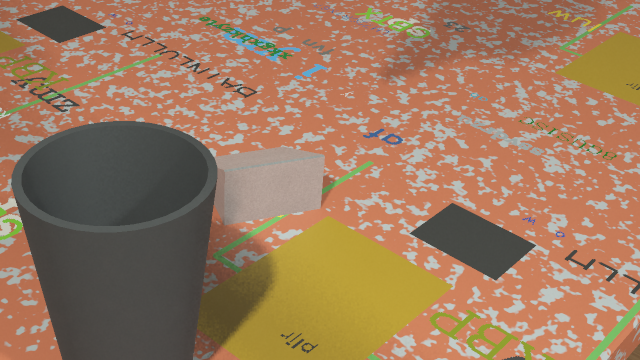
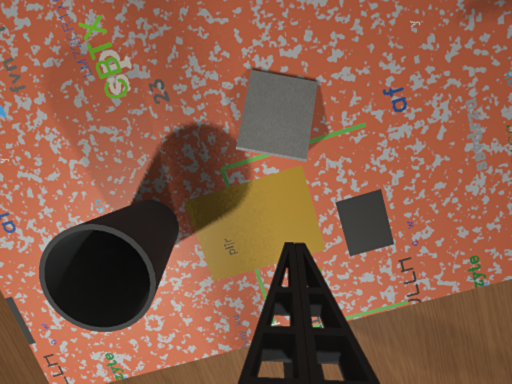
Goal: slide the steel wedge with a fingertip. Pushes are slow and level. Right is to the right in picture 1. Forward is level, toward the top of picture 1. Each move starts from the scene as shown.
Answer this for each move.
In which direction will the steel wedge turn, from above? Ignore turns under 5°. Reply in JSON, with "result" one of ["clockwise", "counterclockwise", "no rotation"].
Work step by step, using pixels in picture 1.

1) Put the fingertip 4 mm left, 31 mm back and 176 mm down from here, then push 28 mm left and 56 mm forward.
Center of mass: [260, 176]
Path: [288, 254] to [242, 188]
Looking along the push, its line passes 12 mm left of the center of mass.
Pushing on the left turns it clockwise.
Answer: {"result": "clockwise"}

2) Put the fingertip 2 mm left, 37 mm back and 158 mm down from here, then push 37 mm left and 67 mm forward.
Center of mass: [260, 176]
Path: [293, 233] to [229, 155]
Looking along the push, its line passes 16 mm left of the center of mass.
Pushing on the left turns it clockwise.
Answer: {"result": "clockwise"}

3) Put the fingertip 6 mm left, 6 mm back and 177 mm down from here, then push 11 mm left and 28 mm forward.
Center of mass: [260, 176]
Path: [285, 227] to [266, 195]
The line of the push goes through the center of mass.
That leaves almost no lever to turn it.
Answer: {"result": "no rotation"}
